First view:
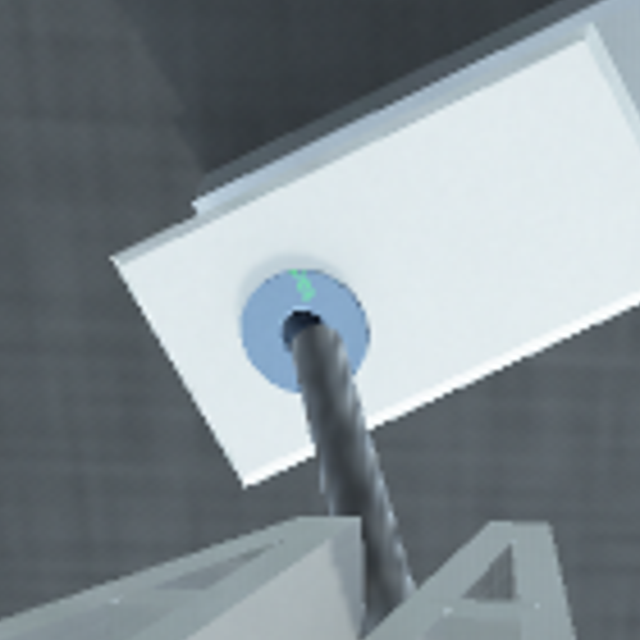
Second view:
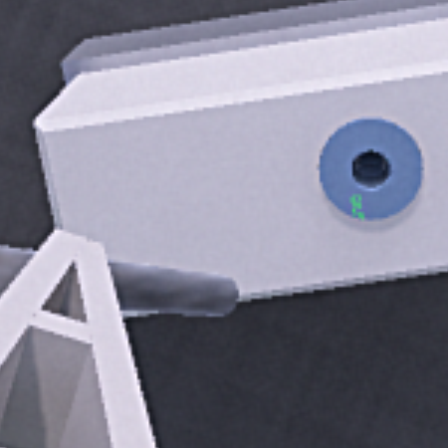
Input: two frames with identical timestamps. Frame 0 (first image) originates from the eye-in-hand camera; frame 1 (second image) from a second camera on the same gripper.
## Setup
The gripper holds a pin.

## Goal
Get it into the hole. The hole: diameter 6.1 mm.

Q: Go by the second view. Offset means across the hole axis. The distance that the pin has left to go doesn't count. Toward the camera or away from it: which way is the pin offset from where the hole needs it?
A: Away

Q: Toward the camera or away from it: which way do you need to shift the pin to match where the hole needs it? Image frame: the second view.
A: Toward

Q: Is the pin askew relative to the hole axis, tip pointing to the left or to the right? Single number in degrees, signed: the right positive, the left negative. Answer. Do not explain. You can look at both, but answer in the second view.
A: 21

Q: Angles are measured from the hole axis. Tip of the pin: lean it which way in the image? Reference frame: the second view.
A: Left

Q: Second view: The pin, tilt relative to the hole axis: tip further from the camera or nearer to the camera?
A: Further

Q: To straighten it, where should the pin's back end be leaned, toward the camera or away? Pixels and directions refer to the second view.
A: It should be leaned away from the camera.

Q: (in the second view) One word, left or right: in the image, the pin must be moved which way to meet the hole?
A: right

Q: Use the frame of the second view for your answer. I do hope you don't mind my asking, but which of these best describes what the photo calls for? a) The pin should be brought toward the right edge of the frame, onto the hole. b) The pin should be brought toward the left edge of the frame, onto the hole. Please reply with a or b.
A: a

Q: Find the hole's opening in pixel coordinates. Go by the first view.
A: (303, 333)

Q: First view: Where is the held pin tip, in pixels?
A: (317, 346)

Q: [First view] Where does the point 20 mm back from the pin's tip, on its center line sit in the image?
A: (342, 443)

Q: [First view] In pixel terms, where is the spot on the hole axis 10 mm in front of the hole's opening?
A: (277, 351)

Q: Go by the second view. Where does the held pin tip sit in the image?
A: (220, 295)

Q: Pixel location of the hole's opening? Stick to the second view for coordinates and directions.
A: (370, 170)

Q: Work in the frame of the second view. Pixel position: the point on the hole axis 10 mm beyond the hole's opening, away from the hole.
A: (370, 187)

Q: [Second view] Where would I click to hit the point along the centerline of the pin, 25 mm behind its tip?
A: (135, 287)

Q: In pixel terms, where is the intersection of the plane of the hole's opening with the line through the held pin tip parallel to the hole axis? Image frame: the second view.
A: (250, 195)

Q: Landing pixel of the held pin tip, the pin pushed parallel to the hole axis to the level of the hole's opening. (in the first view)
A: (430, 262)
